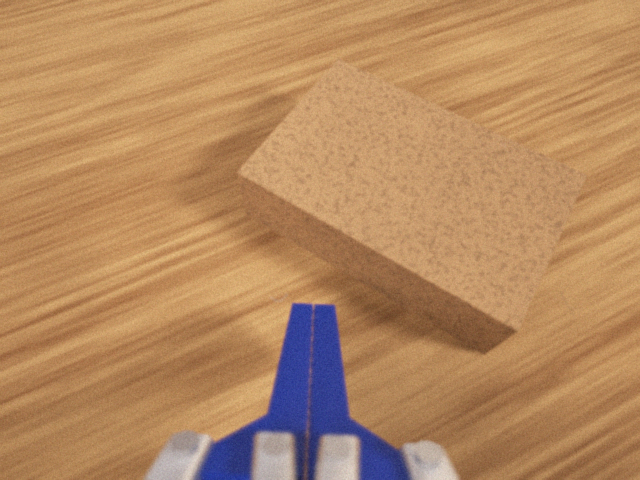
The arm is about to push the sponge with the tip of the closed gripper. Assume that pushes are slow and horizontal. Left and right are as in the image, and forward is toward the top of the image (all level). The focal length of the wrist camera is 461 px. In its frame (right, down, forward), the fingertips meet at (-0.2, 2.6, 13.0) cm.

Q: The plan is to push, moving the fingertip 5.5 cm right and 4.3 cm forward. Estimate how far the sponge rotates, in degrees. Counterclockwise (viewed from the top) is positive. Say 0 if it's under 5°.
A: 37

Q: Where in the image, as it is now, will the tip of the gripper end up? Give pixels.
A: (482, 203)

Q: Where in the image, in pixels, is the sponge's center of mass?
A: (406, 196)
